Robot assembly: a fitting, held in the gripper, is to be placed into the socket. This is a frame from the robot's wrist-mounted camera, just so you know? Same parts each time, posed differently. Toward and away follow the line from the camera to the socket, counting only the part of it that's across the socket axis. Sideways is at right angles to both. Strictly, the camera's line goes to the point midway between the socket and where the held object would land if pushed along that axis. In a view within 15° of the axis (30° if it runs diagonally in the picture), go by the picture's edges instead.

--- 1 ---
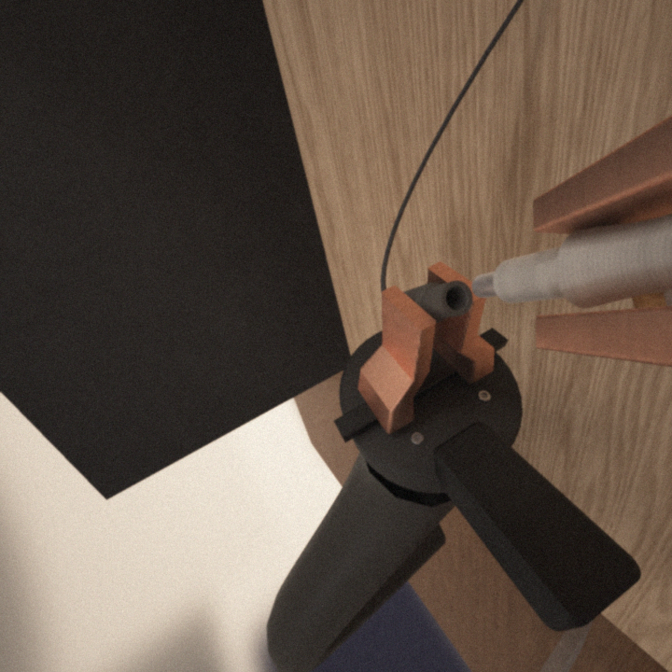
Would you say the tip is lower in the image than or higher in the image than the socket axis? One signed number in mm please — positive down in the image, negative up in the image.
-2

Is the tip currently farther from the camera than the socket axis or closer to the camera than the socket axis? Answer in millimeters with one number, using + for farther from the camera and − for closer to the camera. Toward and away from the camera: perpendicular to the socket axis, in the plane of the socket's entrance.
2
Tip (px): (481, 286)
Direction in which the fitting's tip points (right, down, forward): [-0.22, -0.05, 0.97]

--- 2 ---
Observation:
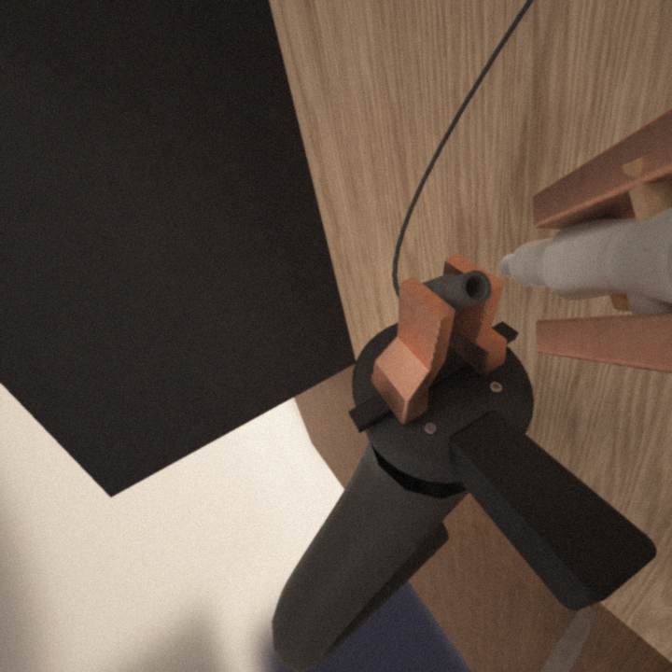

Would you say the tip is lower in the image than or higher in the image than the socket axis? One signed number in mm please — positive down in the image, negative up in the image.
-3

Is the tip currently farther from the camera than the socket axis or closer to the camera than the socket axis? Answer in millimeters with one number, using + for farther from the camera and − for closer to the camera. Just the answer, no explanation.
3
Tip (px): (511, 265)
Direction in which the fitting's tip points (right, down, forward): [0.11, -0.22, 0.97]

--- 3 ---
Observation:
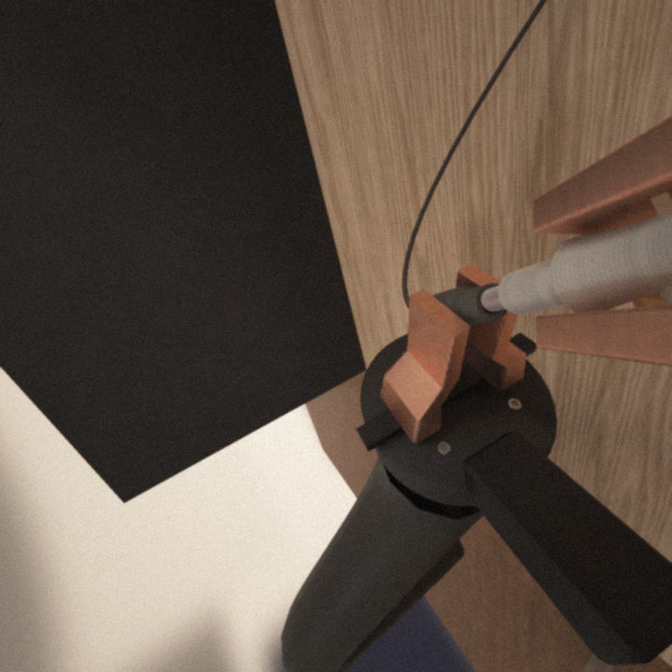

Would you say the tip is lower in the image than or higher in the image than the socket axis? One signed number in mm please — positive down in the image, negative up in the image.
-1

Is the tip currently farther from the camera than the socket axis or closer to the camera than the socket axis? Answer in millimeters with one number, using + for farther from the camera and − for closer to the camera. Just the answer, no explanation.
-2
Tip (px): (491, 300)
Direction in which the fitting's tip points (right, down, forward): [-0.10, 0.04, 0.99]

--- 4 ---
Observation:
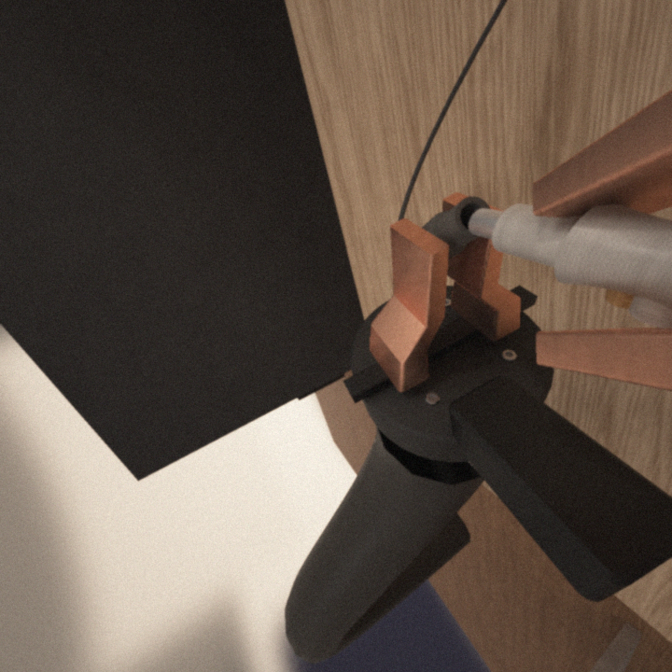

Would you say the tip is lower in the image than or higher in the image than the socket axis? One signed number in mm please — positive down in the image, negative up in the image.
2
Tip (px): (478, 221)
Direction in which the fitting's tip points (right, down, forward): [-0.34, -0.50, 0.79]

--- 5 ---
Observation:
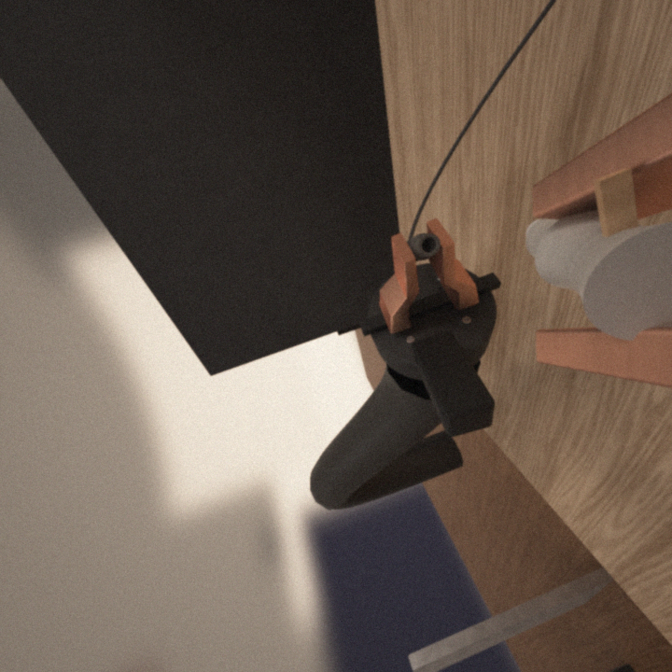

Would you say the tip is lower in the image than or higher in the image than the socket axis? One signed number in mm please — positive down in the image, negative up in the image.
4

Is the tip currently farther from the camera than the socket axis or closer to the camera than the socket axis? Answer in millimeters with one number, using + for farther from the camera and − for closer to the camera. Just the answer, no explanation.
9
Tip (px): (539, 231)
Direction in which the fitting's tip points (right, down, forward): [0.32, -0.46, 0.83]

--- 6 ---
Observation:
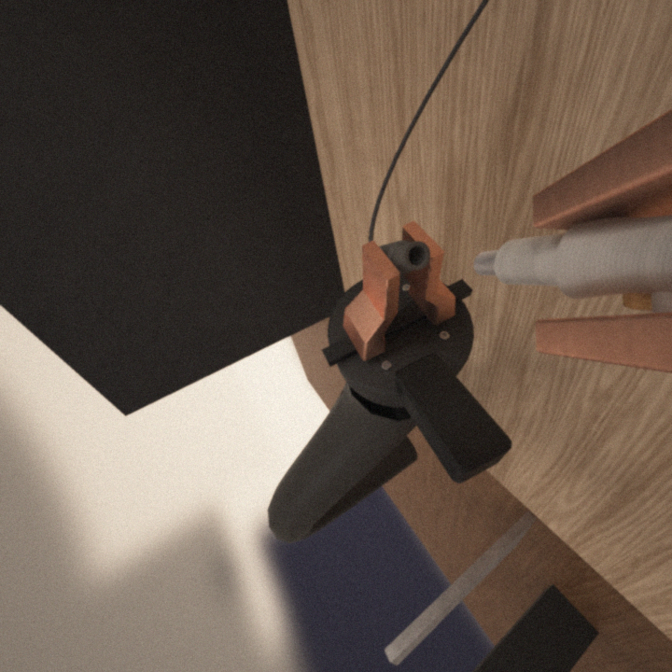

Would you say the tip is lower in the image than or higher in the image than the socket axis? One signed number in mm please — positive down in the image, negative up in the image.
4

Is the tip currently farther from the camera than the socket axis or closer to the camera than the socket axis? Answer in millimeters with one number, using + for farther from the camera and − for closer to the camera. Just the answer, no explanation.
2
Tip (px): (483, 263)
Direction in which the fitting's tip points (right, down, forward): [-0.20, -0.22, 0.95]

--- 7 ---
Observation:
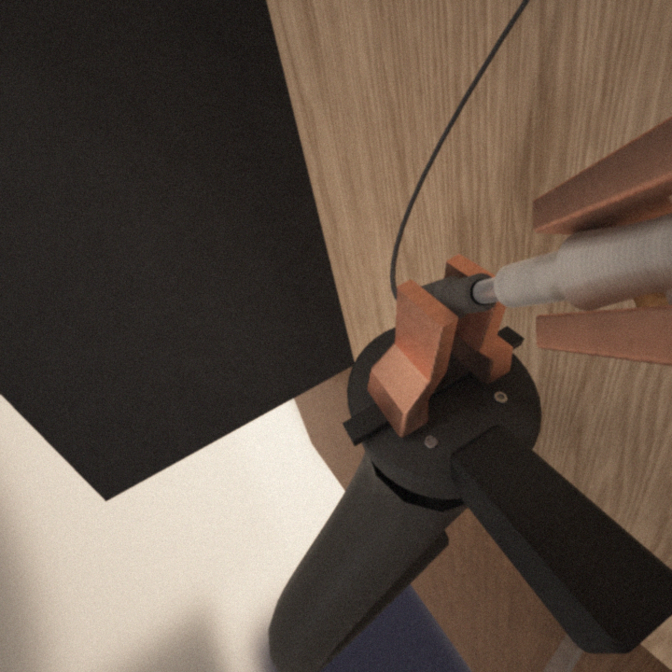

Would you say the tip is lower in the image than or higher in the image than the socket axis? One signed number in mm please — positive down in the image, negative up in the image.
0

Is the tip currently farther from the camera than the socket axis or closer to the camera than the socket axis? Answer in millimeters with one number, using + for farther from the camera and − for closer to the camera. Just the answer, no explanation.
0
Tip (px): (482, 292)
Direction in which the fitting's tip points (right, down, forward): [-0.20, -0.01, 0.98]

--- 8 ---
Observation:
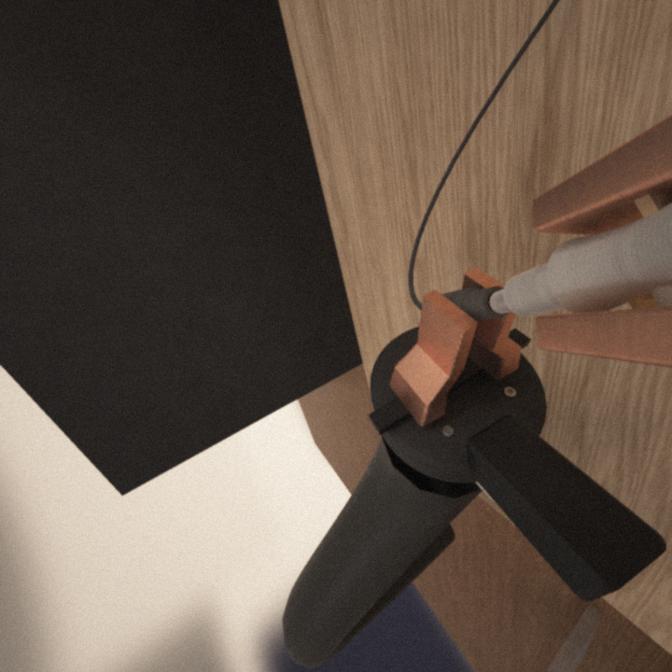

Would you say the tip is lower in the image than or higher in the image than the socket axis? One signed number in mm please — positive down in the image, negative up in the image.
0

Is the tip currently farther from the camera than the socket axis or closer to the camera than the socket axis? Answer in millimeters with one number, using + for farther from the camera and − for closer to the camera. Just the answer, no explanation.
-10
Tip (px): (500, 302)
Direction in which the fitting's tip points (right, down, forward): [0.01, 0.06, 1.00]
